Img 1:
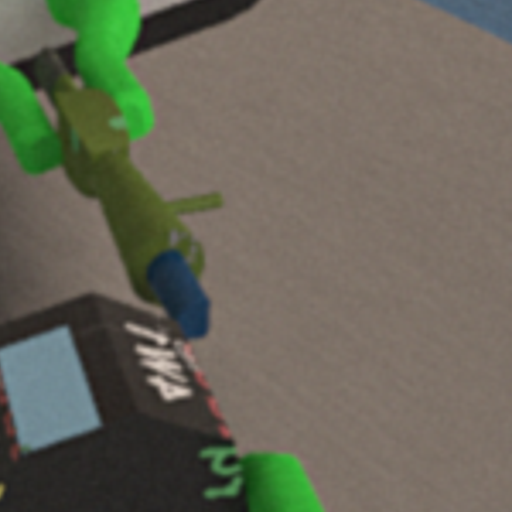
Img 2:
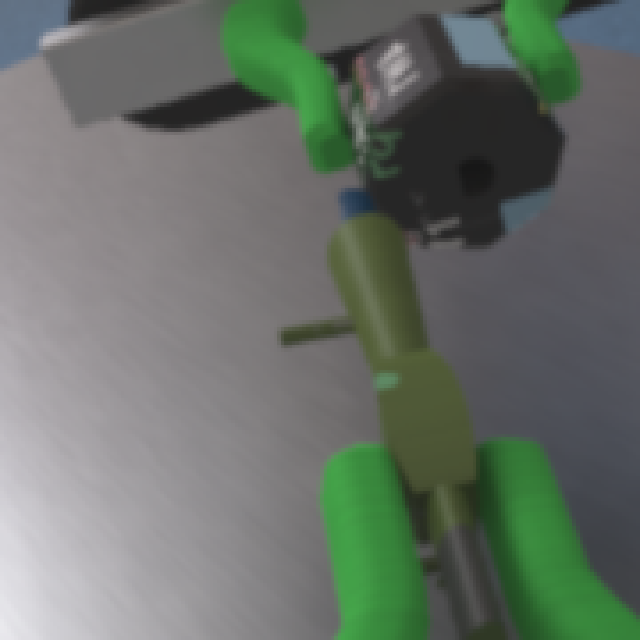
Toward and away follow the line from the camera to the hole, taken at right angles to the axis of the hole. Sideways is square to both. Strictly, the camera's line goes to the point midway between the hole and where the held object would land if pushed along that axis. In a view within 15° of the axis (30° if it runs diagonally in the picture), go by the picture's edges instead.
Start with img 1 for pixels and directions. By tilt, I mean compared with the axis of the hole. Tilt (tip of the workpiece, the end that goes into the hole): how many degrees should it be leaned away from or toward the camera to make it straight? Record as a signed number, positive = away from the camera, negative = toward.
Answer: -2°
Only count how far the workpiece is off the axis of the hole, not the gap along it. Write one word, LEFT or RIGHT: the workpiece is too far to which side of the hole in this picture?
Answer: RIGHT
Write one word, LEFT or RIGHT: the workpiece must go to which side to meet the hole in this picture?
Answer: LEFT
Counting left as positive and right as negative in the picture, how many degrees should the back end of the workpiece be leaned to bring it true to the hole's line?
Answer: -2°
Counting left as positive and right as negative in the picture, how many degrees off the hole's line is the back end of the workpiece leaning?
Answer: 2°
